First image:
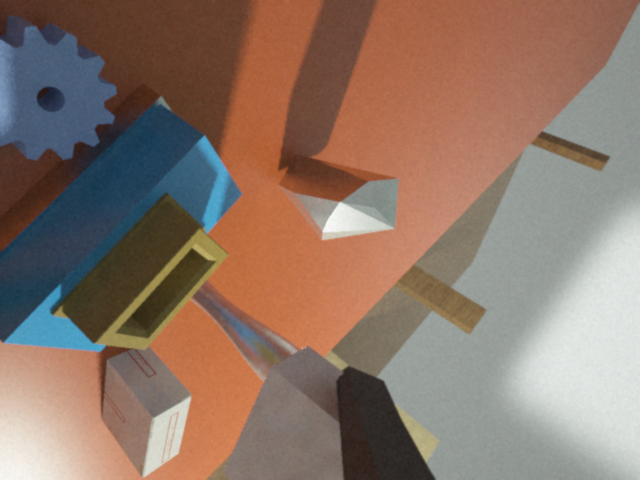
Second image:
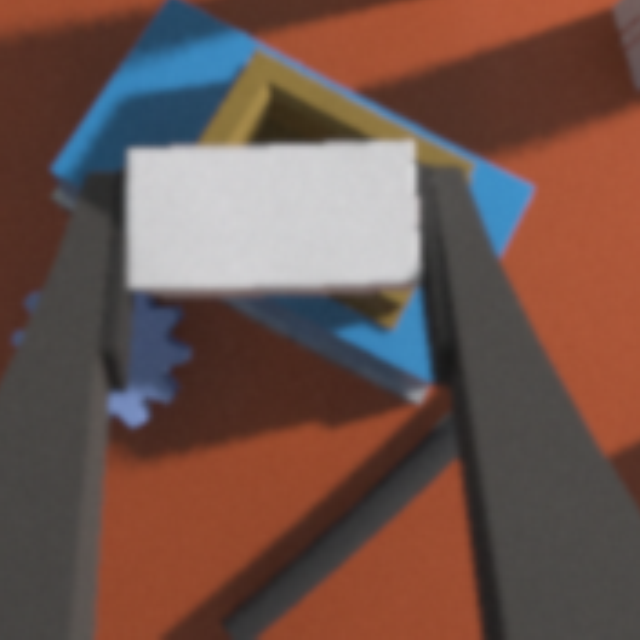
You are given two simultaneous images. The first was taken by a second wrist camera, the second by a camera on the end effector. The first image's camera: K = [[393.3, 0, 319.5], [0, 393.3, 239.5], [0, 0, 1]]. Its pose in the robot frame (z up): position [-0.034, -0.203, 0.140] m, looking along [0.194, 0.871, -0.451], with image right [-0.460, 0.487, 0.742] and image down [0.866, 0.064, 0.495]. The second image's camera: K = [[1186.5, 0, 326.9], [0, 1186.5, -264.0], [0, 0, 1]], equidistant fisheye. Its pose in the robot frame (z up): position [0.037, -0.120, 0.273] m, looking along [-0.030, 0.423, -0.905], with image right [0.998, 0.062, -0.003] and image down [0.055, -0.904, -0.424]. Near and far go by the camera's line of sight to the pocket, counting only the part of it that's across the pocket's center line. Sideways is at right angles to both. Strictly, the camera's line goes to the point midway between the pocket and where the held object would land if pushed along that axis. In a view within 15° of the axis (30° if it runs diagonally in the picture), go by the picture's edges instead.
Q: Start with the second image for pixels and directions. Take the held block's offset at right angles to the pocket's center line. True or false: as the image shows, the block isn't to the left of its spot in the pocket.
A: False
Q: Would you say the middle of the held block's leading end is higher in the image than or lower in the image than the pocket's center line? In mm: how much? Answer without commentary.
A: lower, 23 mm
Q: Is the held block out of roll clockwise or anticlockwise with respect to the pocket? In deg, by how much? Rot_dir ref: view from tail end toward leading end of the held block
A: anticlockwise, 31°
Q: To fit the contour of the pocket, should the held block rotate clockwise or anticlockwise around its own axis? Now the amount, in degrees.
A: clockwise, 31°
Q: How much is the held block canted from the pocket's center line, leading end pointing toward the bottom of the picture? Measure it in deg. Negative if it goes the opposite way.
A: -6
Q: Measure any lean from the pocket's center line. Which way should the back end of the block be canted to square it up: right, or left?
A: It should be canted right.
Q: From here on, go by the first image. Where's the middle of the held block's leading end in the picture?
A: [266, 406]
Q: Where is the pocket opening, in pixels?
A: [170, 293]
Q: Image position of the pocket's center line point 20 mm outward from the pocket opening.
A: [209, 328]
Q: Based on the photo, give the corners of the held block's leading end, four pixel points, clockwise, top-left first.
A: [270, 366], [307, 345], [263, 438], [222, 471]
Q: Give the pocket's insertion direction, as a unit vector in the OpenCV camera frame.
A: [-0.78, -0.57, 0.27]
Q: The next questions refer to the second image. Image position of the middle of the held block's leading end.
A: [284, 235]
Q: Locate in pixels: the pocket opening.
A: [326, 174]
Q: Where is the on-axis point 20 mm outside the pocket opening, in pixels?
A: [337, 146]
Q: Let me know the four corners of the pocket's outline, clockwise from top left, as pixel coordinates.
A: [270, 93], [428, 177], [386, 256], [223, 168]
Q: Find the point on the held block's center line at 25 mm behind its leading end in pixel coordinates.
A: [271, 217]
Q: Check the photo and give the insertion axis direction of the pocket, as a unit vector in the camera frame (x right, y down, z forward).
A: [-0.09, 0.57, 0.81]
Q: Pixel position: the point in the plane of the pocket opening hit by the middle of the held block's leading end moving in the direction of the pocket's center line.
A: [266, 291]
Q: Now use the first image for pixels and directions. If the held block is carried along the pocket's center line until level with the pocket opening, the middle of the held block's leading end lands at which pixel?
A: [129, 280]
